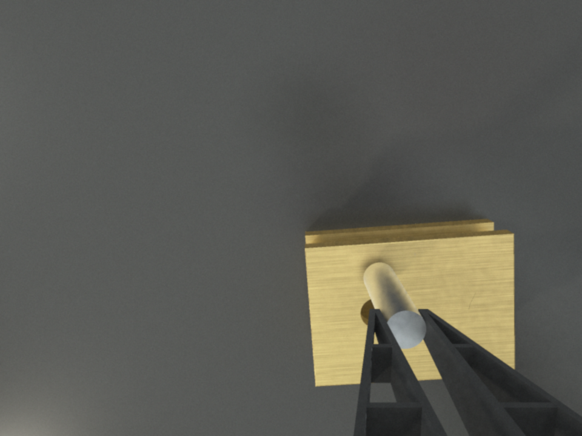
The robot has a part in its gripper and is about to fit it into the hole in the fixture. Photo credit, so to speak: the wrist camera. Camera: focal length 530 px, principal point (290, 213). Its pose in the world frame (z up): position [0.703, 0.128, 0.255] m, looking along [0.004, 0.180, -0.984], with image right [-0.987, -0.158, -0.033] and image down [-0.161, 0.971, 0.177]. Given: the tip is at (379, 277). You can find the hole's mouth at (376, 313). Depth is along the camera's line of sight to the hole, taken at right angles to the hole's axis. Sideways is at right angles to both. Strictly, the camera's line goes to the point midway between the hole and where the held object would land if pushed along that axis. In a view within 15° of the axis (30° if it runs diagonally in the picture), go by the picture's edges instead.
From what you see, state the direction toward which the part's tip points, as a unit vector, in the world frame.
[0.04, -0.02, -1.00]

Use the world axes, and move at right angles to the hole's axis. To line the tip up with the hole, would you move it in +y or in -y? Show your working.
Move right ≈ -5.9 mm, along [-0.86, -0.51, 0.00]
Move away from the camera ≈ 14.3 mm, along [-0.51, 0.86, 0.00]
y: -5.9 × -0.51 + 14.3 × 0.86 = 15.3 mm
Answer: +y

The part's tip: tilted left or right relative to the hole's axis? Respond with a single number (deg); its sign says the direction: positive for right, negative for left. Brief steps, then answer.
Tip at (379, 277)
30 mm back along its center line: (394, 308)
If it were straight, that would be at (391, 305)
The difference has a component of 2.0 px right
At about 3.18 px/mm, that's 2.0 / 3.18 = 0.6 mm
Its tail end leans asin(0.6 / 30) = 1° that way, so its tip points left
Answer: -1

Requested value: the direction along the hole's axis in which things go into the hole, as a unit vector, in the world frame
[0.00, 0.00, -1.00]

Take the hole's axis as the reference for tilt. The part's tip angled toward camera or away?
toward

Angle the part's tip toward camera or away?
away

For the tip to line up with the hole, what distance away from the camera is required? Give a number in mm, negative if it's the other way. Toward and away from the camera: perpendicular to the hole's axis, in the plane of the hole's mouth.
14.3

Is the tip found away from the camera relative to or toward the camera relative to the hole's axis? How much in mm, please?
Toward, 14.3 mm

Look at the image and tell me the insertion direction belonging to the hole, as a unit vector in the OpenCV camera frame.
[0.03, -0.18, 0.98]

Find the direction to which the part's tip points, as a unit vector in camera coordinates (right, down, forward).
[0.00, -0.20, 0.98]

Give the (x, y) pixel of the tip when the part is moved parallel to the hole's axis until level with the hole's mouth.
(377, 274)
